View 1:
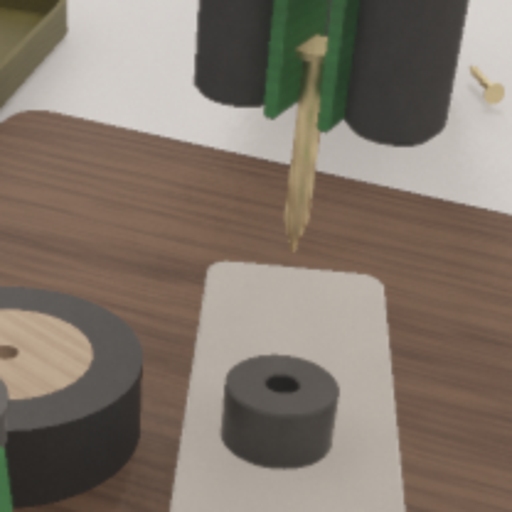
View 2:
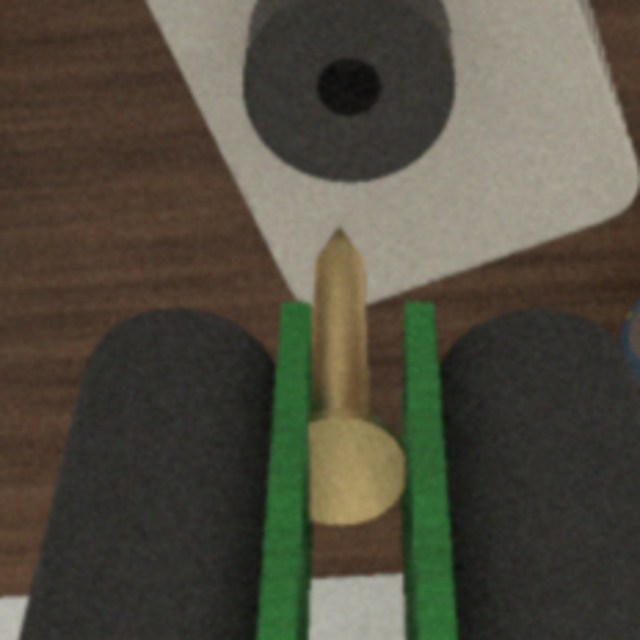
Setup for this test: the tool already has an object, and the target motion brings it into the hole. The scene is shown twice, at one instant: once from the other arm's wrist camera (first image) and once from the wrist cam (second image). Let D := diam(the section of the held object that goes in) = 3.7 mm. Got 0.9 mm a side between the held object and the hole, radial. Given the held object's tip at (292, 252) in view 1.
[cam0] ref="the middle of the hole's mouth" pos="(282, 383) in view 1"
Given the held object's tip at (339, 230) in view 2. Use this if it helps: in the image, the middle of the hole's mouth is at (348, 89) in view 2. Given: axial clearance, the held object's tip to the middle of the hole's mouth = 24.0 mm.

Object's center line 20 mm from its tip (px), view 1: (308, 124)
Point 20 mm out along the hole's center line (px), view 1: (295, 274)
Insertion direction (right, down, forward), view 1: [-0.09, 0.80, 0.60]
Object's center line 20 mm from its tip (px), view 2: (339, 373)
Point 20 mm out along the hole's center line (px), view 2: (347, 194)
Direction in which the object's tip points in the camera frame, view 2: [0.00, -0.53, 0.85]
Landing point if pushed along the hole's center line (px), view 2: (341, 100)
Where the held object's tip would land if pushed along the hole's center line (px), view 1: (276, 385)
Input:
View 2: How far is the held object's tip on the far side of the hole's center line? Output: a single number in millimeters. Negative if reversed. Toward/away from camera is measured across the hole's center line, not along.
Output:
1.0
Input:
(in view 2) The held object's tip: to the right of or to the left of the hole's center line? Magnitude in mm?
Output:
Left, 0.6 mm
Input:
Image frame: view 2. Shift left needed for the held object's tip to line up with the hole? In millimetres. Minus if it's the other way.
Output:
-0.6
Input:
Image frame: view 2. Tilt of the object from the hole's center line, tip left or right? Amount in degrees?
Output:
Left, 1°
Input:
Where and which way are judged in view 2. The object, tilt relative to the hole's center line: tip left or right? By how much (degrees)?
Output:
Left, 1°
